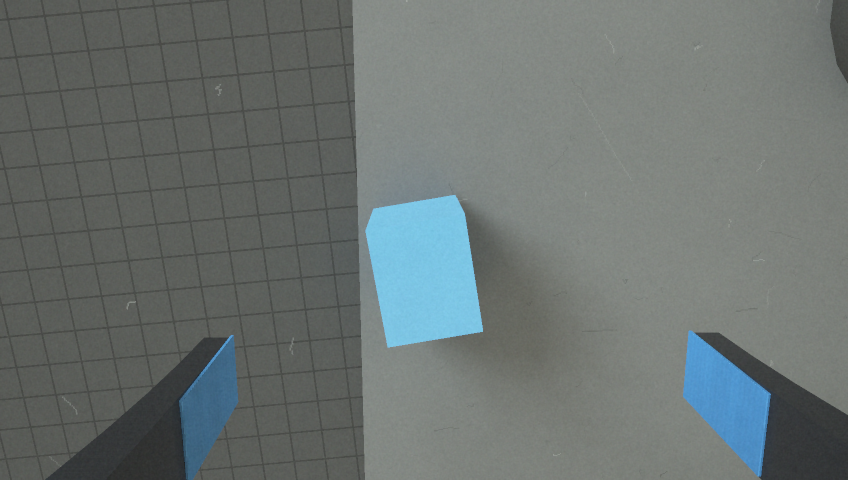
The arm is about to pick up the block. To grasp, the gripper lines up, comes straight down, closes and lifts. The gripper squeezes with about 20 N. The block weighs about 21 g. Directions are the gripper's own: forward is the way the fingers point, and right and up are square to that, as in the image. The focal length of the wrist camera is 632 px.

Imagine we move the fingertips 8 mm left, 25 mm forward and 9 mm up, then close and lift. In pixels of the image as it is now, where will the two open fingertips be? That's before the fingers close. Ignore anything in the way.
(227, 292) and (610, 289)

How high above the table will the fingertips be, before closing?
36 mm

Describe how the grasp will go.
The fingers miss it, and close on air.
